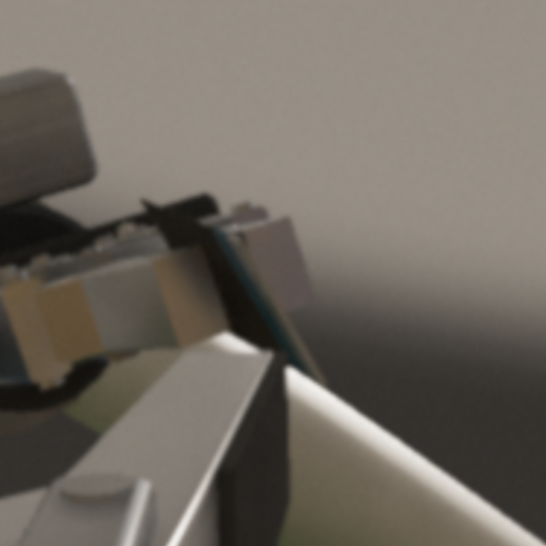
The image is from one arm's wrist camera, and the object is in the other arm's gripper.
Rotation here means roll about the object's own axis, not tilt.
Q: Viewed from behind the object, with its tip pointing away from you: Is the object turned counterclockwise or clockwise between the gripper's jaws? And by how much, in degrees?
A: Clockwise, 16.7°

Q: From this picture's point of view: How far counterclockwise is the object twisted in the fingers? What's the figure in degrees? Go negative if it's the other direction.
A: 16.7

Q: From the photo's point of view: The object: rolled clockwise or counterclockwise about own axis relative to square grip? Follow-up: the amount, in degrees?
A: Counterclockwise, 16.7°

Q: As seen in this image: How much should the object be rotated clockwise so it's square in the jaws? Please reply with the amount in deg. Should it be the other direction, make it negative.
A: 16.7
